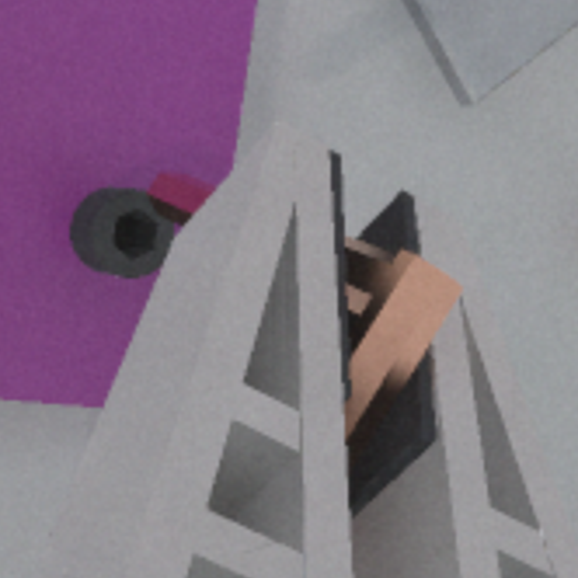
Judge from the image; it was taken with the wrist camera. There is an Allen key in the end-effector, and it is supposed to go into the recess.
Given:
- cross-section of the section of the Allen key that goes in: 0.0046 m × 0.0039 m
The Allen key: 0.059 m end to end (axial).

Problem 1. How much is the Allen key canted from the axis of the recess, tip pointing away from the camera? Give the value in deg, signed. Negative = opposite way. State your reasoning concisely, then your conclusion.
If it were straight, the Allen key would be seen about 24° from end-on
It's seen about 17° from end-on
Its tail end leans 24 - 17 = 7° towards the camera, so its tip points away from the camera
Final answer: +7

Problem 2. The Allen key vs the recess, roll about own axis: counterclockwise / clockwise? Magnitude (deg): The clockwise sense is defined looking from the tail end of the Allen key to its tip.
24° clockwise

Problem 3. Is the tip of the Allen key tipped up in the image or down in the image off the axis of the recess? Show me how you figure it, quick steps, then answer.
Tip at (168, 193)
50 mm back along its center line: (371, 281)
If it were straight, that would be at (467, 218)
The difference has a component of 73.3 px down in the image
At about 15.1 px/mm, that's 73.3 / 15.1 = 4.9 mm
Its tail end leans asin(4.9 / 50) = 6° that way, so its tip points up in the image
Final answer: Up
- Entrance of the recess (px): (135, 233)
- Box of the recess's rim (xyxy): [112, 208, 157, 258]
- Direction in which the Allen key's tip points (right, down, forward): [-0.33, -0.04, 0.94]
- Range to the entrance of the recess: 16.5 cm

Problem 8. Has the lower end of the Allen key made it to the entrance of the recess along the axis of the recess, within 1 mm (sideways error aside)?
No
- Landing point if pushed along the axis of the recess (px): (139, 190)
